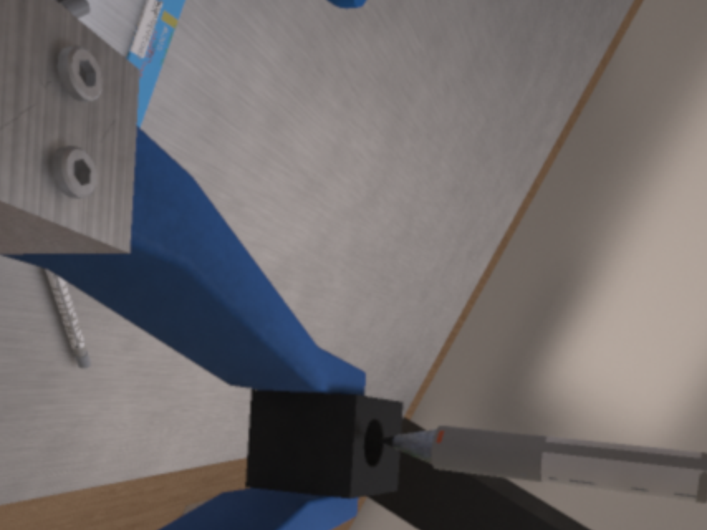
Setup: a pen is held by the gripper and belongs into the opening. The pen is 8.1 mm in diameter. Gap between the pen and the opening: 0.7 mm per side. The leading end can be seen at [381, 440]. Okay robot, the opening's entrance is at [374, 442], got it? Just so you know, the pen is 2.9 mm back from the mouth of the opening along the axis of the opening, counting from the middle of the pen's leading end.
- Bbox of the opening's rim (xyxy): [364, 419, 383, 466]
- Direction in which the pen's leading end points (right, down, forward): [-0.92, -0.11, 0.38]
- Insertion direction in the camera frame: [-0.92, -0.07, 0.38]
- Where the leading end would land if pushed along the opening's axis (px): [367, 439]

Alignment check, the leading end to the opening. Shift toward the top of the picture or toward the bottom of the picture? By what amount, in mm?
0.6 mm down

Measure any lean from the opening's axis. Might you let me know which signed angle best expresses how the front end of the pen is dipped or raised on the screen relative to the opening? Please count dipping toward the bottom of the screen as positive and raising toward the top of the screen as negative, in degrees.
-2°

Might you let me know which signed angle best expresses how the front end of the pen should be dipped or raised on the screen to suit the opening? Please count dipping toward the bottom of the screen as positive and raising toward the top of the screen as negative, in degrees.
+2°

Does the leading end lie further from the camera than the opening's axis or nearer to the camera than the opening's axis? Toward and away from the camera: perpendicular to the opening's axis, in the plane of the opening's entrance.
Nearer

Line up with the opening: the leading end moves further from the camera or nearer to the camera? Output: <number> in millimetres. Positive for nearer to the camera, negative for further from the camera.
-3.4
